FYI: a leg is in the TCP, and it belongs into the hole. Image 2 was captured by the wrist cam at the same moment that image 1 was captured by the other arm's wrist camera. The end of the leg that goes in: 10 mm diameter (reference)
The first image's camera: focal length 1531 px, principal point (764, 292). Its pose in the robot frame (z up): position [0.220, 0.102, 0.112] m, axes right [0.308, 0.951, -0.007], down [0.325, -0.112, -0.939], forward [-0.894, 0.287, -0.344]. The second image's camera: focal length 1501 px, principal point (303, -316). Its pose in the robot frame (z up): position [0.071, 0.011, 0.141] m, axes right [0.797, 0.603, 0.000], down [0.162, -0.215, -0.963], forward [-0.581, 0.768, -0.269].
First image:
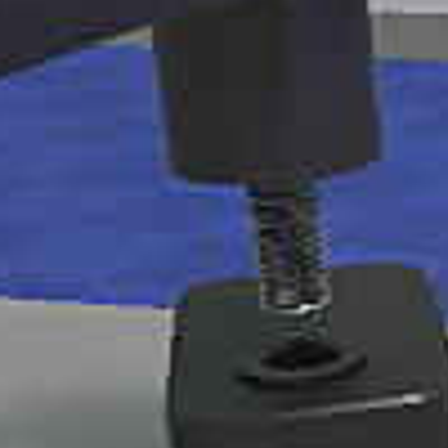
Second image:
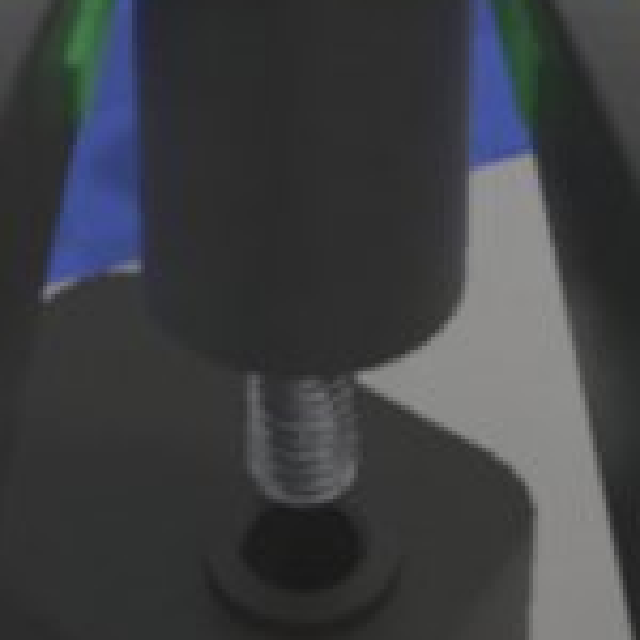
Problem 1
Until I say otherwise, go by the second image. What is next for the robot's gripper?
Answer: It's lined up and straight, so push it straight in.
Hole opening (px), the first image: (301, 353)
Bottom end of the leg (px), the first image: (295, 303)
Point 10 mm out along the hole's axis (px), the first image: (294, 289)
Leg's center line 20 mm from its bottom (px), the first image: (279, 168)
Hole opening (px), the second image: (303, 535)
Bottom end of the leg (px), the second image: (303, 465)
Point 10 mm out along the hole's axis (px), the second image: (303, 446)
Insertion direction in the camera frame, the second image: [0.00, 0.96, 0.27]
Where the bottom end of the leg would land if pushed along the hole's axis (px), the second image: (303, 535)
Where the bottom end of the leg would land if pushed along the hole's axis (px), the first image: (301, 353)
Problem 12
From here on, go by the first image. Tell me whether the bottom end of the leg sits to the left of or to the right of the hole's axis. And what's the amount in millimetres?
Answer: 0 mm
